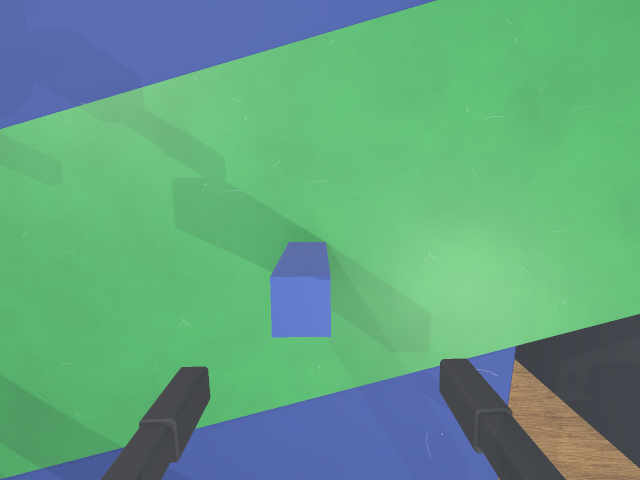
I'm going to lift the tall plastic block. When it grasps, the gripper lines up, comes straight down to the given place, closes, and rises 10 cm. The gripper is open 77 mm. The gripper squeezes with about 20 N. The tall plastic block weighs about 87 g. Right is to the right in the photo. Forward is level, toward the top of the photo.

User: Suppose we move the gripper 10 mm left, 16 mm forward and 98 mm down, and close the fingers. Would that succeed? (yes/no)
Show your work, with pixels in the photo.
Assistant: Open fingertips: (240, 270) and (369, 266)
Their height above the table: 67 mm
Way in: clear.
The fingers overlap it by 43 mm from their tips.
Width at the pads: 28 mm
Once gripped, the pads press on it head-on.
Weight: about 87 g
Center of mass: (305, 278), 10 mm horizontally from the middle of where it's gripped
The pads can hold that.
Answer: yes

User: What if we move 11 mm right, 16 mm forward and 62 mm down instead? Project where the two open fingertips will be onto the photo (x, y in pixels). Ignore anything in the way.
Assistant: (266, 285) and (420, 281)

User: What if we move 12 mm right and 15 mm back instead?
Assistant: (247, 423) and (472, 416)
